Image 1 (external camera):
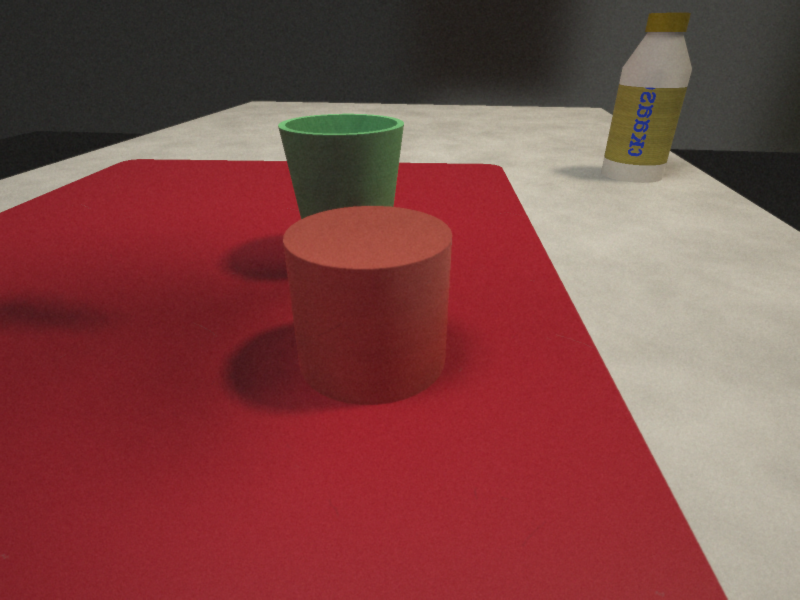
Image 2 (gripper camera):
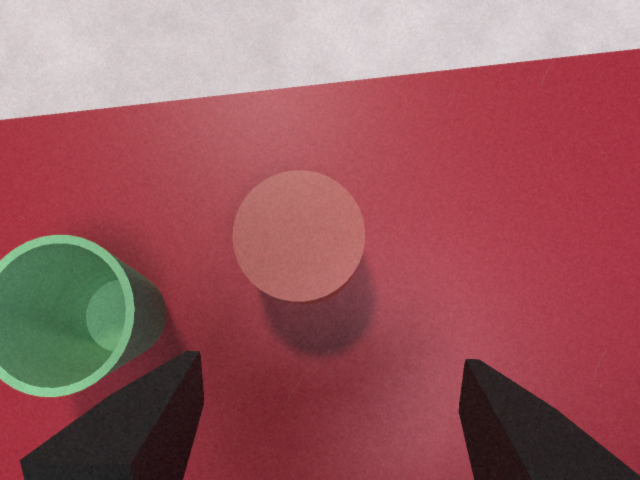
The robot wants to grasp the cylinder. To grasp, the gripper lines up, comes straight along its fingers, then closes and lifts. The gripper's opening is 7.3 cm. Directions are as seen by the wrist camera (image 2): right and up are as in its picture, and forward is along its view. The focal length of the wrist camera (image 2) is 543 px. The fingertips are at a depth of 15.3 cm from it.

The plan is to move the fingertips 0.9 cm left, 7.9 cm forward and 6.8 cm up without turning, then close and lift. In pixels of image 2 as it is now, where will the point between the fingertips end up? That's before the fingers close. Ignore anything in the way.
(307, 173)

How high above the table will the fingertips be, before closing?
6.7 cm

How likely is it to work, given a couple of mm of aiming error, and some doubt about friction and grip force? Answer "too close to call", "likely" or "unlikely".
unlikely
